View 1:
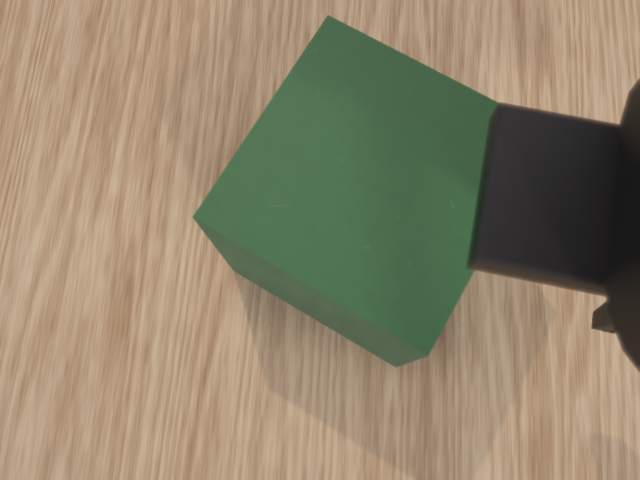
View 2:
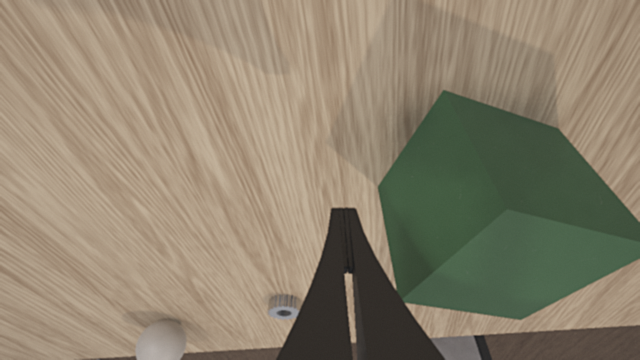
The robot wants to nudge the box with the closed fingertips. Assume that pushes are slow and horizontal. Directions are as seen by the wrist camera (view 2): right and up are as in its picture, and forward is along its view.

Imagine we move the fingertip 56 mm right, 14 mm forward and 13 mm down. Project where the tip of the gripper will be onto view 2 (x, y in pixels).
[477, 238]

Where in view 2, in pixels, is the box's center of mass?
[483, 209]

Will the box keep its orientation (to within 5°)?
Yes

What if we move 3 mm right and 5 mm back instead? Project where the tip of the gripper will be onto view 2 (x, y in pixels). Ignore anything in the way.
[352, 211]
